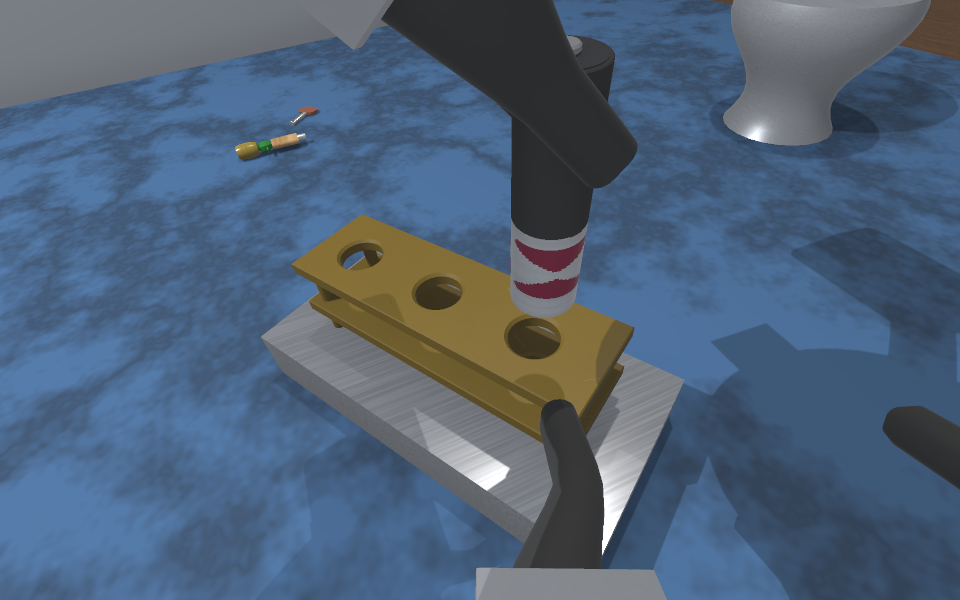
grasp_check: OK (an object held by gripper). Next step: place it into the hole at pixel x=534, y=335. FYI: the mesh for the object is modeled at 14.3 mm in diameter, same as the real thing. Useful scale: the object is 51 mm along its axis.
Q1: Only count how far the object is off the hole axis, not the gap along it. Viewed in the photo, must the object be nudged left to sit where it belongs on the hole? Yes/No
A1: Yes

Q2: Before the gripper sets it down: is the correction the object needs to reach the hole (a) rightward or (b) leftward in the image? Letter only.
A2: b

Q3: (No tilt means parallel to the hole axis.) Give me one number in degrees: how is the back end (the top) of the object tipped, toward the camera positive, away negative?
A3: +2.3°

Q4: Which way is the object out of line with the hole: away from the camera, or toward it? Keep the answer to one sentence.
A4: It is out of line toward the camera.
